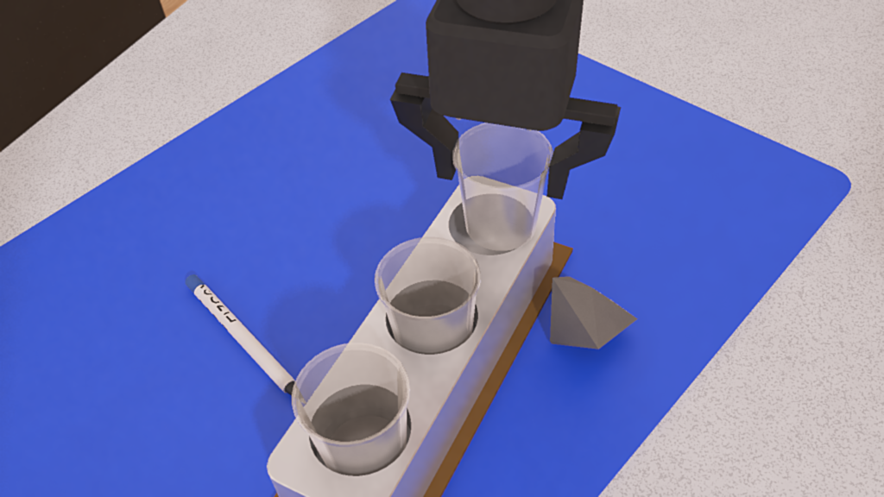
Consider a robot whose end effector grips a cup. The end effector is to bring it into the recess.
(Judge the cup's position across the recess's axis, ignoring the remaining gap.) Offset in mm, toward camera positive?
1 mm
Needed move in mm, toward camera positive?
-1 mm
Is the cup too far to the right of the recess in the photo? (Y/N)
Y
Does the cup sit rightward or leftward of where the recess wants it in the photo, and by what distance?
Rightward, 6 mm
